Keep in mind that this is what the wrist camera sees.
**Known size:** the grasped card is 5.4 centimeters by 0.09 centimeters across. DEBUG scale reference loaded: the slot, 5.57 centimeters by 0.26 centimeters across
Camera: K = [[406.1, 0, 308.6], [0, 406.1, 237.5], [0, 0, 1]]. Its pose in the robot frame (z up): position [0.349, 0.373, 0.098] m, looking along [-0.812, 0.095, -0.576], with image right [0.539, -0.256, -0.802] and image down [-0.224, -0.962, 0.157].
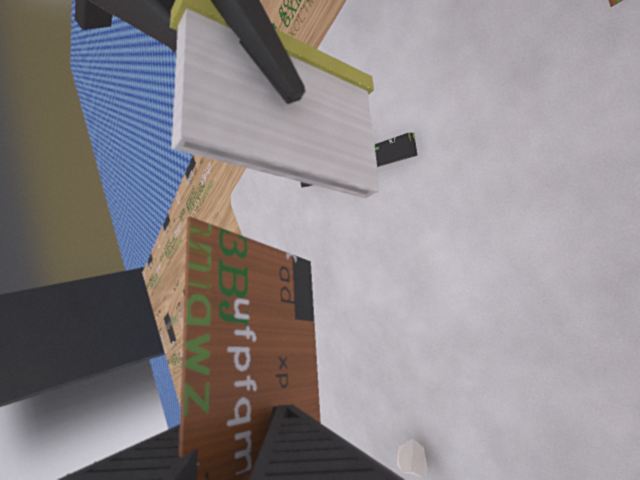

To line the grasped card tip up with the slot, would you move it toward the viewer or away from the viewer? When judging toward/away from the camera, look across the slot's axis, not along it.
toward
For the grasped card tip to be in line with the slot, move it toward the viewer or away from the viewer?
toward
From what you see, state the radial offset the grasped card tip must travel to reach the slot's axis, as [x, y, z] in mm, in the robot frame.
[15.6, 0.8, -1.3]
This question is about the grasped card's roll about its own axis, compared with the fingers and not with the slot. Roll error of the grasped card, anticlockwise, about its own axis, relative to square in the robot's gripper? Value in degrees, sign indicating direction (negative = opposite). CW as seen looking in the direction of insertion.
26
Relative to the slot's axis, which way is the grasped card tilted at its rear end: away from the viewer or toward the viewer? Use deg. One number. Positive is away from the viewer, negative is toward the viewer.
1
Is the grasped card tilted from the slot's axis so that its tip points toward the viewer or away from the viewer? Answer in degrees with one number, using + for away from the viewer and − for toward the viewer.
-1
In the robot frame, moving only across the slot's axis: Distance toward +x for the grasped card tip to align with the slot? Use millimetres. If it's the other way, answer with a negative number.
16
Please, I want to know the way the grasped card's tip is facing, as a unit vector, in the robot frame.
[-0.06, 0.96, -0.28]
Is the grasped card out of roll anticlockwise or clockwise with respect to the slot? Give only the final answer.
clockwise
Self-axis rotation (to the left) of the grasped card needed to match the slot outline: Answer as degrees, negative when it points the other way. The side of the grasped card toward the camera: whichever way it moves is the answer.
25
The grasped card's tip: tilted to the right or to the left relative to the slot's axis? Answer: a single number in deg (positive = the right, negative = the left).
0
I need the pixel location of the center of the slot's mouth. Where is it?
(289, 173)
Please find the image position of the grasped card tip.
(261, 243)
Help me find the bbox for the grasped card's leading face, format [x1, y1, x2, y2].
[191, 217, 308, 260]
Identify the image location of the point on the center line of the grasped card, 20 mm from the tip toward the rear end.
(262, 315)
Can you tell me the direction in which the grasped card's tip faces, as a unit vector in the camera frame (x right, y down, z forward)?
[-0.06, -0.95, 0.30]
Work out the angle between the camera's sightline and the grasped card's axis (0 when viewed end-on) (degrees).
73
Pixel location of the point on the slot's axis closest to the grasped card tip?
(292, 225)
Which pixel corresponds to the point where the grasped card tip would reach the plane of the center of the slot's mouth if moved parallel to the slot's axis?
(260, 195)
